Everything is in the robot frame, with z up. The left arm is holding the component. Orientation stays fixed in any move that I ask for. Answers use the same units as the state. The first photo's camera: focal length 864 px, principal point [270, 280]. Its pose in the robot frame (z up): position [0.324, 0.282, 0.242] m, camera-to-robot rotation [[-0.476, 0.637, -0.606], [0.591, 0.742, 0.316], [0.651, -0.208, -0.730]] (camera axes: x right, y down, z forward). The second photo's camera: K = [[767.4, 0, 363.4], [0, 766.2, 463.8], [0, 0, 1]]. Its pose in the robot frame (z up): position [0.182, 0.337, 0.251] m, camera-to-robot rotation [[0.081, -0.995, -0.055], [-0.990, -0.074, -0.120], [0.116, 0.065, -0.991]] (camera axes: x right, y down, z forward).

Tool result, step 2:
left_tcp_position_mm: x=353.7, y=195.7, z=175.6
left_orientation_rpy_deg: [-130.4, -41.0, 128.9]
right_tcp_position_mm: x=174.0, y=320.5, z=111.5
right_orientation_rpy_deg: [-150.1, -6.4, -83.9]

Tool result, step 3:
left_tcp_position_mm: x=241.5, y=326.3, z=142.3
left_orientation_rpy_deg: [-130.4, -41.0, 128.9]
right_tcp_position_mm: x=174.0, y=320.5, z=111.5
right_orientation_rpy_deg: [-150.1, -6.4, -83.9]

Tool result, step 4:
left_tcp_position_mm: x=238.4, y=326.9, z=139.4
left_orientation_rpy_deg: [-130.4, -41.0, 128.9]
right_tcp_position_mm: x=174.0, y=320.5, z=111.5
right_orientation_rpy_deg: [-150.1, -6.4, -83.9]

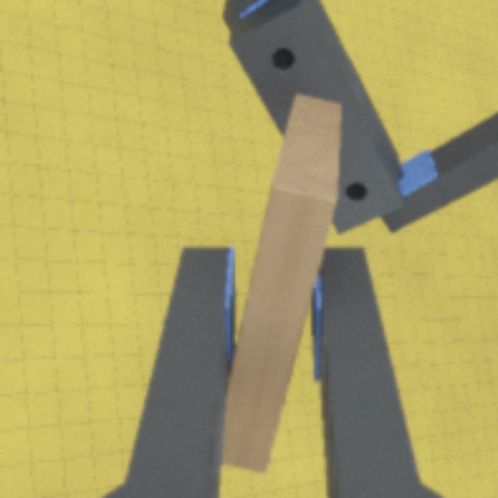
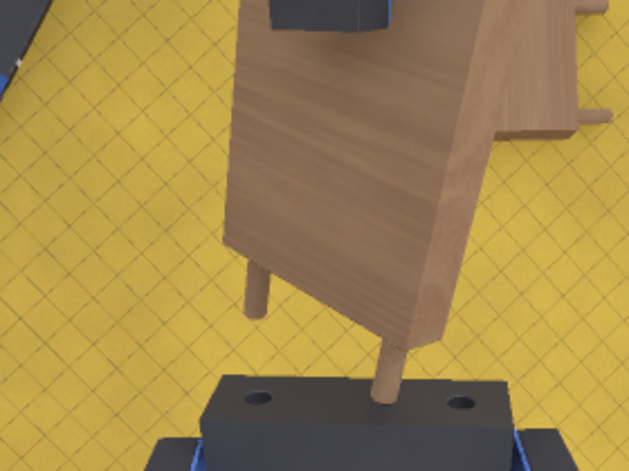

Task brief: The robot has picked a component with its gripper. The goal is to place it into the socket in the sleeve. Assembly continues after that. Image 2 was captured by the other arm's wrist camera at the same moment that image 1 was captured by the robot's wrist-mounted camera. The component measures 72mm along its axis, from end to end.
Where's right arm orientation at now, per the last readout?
[-150.1, -6.4, -83.9]

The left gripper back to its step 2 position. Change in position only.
x=115.3, y=-131.2, z=36.2
